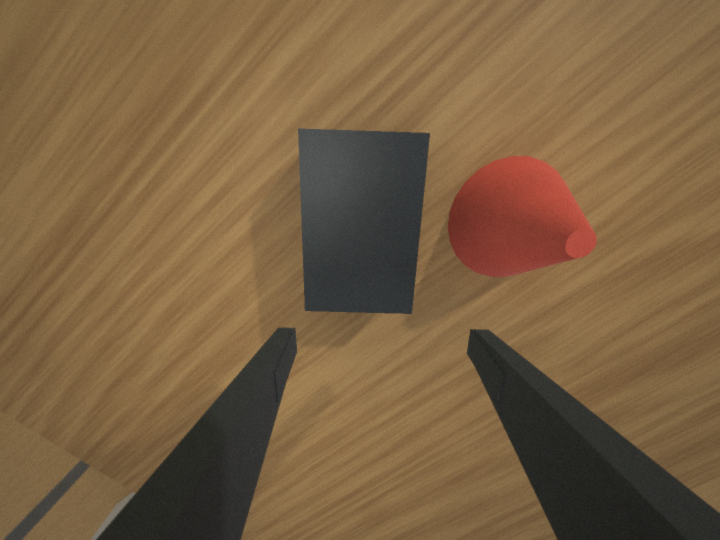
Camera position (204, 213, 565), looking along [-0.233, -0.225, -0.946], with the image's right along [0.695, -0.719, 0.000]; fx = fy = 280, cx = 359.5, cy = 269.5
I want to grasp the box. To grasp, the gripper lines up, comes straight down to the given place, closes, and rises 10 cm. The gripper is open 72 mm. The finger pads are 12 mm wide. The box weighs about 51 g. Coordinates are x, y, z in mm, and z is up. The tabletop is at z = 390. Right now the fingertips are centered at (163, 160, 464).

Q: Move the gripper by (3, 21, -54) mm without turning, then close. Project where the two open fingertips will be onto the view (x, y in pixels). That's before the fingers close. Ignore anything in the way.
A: (291, 262) and (415, 263)

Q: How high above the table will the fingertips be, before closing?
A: 20 mm

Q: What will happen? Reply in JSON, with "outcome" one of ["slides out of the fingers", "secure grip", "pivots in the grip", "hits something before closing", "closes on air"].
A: {"outcome": "secure grip"}

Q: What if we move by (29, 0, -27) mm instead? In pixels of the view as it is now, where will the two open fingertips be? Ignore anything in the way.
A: (347, 271) and (495, 272)

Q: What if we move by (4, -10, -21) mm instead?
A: (326, 322) and (472, 323)
